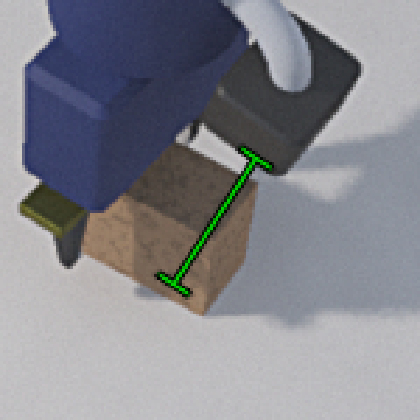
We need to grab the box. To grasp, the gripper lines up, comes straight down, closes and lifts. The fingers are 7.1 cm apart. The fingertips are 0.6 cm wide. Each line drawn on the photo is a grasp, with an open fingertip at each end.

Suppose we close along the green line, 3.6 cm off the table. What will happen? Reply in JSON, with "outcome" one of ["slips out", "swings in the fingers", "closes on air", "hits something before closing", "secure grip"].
{"outcome": "secure grip"}
